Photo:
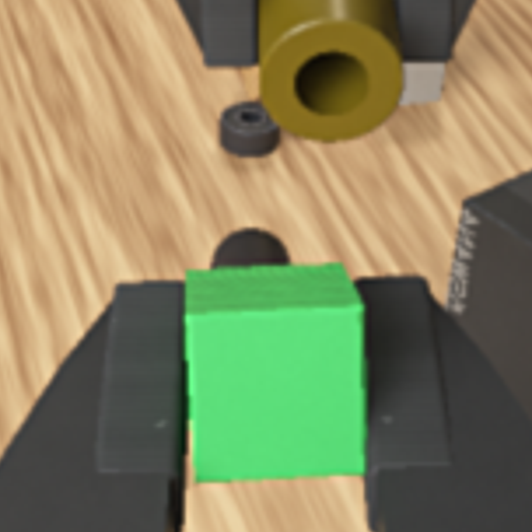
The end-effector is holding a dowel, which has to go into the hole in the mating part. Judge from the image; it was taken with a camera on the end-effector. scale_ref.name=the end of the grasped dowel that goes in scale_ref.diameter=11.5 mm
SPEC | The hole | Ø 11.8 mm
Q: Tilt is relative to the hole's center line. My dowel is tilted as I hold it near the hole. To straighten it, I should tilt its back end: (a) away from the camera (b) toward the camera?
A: a
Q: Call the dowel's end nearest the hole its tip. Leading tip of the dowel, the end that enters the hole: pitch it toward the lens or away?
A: Toward the lens
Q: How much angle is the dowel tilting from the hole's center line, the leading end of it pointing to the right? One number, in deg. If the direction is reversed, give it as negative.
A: -4
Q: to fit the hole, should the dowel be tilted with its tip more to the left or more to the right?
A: right
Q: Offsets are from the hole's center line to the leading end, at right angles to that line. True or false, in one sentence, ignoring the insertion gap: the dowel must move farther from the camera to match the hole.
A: False, it must not move farther from the camera.
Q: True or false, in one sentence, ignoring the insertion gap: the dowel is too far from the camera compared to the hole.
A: True, it is too far from the camera.
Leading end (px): (251, 267)
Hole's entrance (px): (331, 84)
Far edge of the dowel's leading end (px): (254, 306)
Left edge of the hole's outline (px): (293, 85)
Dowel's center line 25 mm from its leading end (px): (260, 311)
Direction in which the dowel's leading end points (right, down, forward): [-0.04, -0.19, 0.98]
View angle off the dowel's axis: 13°
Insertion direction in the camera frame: [0.01, -0.60, 0.80]
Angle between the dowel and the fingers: 24°
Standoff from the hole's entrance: 30.9 mm
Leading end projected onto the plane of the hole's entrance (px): (251, 144)
